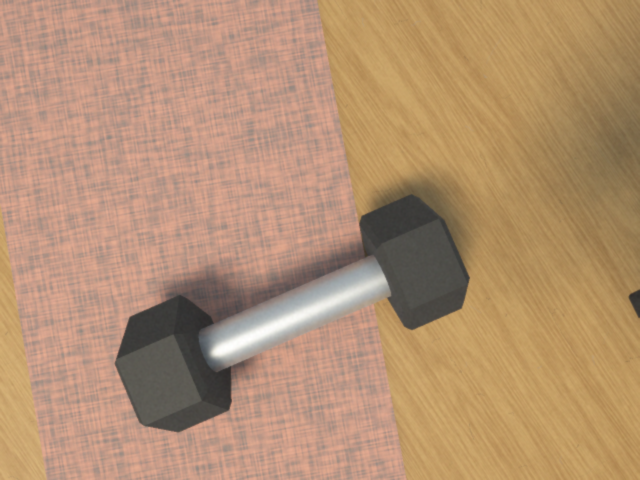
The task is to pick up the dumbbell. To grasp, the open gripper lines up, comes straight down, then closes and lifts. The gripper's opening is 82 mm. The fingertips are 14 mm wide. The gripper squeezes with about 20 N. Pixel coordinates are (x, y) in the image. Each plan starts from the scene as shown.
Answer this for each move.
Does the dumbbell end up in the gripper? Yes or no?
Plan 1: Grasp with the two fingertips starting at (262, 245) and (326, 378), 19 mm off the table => Yes
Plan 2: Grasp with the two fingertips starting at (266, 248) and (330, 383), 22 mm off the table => Yes
